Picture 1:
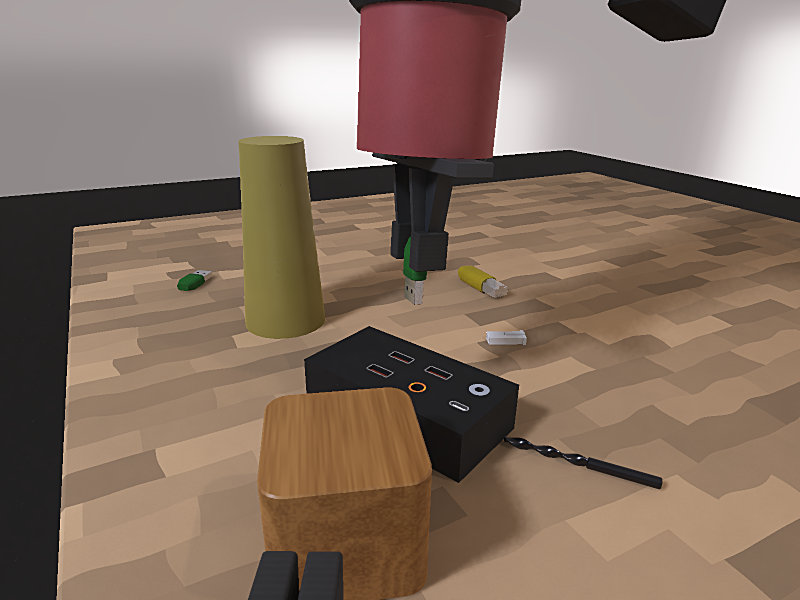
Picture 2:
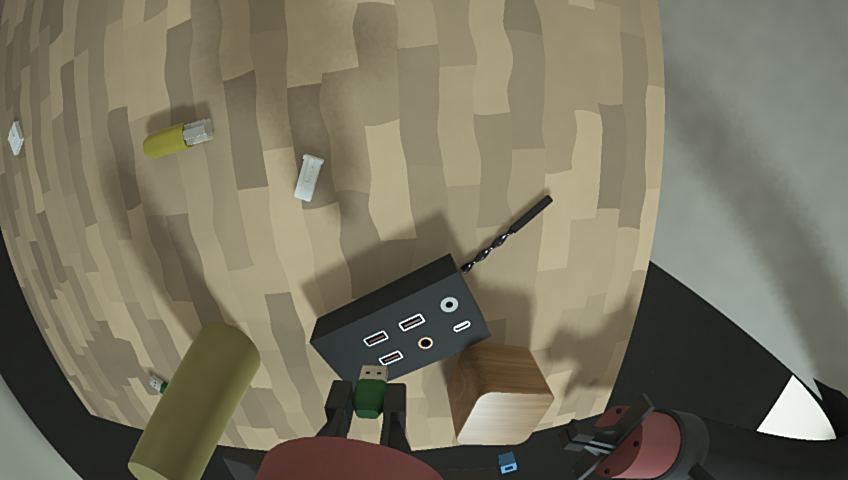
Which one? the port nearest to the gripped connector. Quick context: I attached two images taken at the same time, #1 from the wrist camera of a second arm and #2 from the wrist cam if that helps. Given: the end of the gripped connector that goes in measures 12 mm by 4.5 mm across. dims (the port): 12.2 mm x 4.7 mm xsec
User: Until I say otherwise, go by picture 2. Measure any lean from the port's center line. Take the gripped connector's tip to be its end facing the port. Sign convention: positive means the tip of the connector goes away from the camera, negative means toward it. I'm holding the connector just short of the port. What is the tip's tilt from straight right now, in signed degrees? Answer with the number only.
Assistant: 4
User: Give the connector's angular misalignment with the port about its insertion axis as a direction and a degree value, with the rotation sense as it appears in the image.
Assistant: clockwise 28 deg
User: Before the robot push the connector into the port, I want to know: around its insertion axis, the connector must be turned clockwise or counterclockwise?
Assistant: Counterclockwise
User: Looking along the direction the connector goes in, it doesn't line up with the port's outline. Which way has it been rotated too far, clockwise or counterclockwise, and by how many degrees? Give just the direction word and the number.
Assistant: clockwise 28
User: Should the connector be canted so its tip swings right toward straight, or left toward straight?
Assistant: Left
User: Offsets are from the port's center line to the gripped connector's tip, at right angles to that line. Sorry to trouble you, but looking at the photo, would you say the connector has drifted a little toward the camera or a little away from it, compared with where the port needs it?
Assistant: toward
